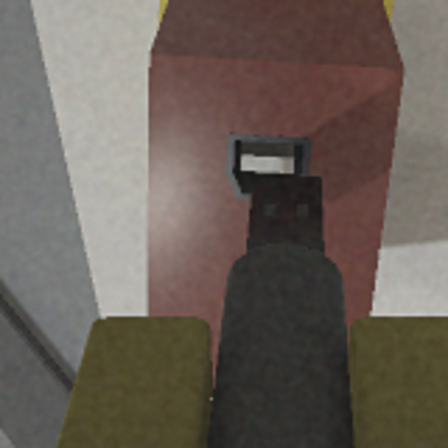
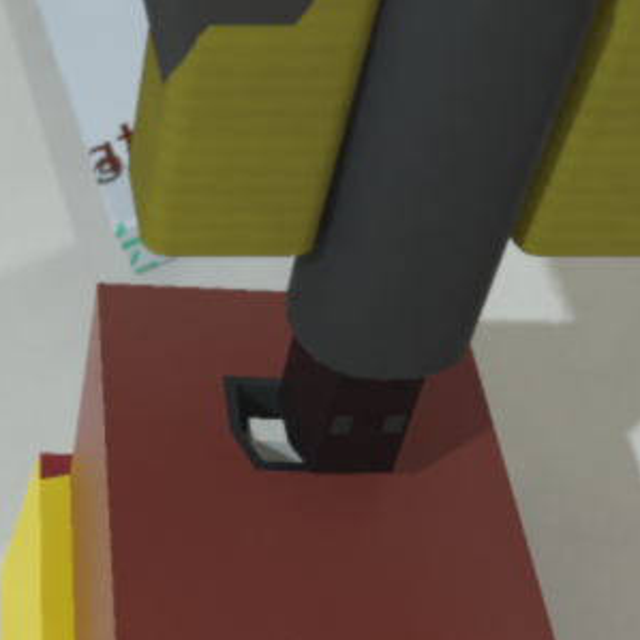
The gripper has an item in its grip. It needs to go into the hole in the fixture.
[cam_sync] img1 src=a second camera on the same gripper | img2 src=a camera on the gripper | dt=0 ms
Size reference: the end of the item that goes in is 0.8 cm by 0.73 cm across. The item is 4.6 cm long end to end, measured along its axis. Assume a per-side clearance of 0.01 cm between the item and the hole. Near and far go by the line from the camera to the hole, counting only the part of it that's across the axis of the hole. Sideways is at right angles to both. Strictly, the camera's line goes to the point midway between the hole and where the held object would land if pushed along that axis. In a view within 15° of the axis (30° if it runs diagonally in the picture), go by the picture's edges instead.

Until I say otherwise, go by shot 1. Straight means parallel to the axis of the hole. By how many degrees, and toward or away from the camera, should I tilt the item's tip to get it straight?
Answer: 2 degrees, away from the camera.
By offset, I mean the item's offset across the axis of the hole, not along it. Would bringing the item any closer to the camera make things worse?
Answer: No
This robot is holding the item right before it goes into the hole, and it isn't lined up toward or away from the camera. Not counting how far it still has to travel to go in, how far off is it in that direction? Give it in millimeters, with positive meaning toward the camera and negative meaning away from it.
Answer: -2.9 mm
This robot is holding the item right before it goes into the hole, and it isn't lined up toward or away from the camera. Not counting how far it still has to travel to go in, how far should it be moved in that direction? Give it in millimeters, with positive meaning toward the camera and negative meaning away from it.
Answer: +2.9 mm
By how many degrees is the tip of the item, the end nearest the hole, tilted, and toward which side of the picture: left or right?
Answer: 2° to the right
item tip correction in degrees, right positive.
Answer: -2
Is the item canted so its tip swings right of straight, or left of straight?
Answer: Right
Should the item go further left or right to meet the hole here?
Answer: left
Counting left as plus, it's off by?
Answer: -2.4 mm
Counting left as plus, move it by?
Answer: 2.4 mm
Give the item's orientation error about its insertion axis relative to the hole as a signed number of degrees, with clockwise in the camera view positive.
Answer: -4°
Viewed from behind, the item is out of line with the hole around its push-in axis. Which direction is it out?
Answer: Counterclockwise
